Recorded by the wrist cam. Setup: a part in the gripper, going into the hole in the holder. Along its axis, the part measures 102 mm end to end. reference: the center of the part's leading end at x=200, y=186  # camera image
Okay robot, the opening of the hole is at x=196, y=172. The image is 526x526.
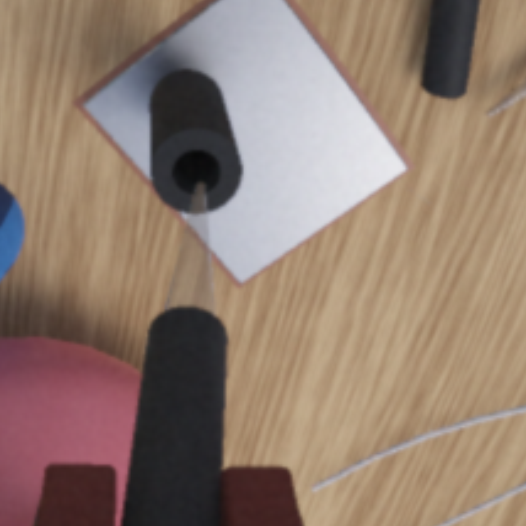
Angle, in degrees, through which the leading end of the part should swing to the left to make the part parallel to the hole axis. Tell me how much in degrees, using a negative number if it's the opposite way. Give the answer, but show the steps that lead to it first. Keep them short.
Leading end at x=200, y=186
50 mm back along its center line: x=185, y=367
If it were straight, that would be at x=220, y=326
The difference has a component of 40.7 px to the left
At about 7.05 px/mm, that's 40.7 / 7.05 = 5.8 mm
Its rear end leans asin(5.8 / 50) = 7° that way, so its leading end points to the right
Answer: +7
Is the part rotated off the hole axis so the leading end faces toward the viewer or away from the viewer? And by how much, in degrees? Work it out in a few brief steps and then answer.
If it were straight, the part would be seen about 23° from end-on
It's seen about 31° from end-on
Its rear end leans 31 - 23 = 8° away from the viewer, so its leading end points toward the viewer
Answer: 8° toward
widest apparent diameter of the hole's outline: 49 px
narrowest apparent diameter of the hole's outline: 45 px
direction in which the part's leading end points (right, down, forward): [0.10, -0.65, 0.76]
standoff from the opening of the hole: 11.1 mm
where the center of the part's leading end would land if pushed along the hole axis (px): x=197, y=165
